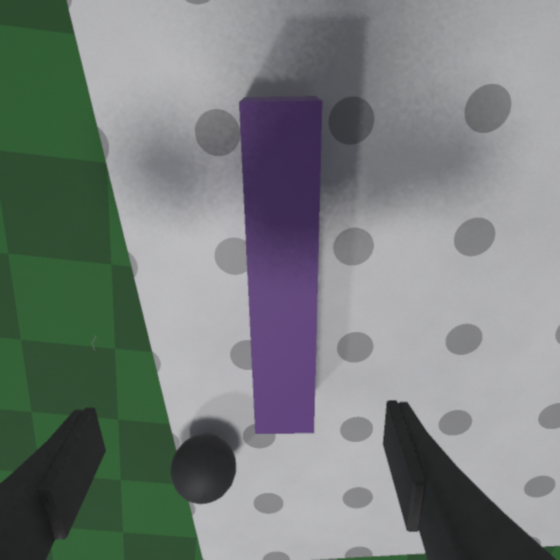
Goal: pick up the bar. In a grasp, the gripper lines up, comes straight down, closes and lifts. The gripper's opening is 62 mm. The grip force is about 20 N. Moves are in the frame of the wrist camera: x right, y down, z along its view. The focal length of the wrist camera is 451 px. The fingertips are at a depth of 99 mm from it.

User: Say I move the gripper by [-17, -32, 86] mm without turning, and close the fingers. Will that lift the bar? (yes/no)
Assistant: no
